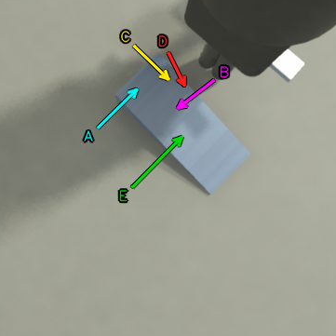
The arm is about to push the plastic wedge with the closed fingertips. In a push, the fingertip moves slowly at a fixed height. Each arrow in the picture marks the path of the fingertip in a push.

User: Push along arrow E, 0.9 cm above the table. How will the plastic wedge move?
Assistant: It slides, and turns counterclockwise by about 20° (seen from above).
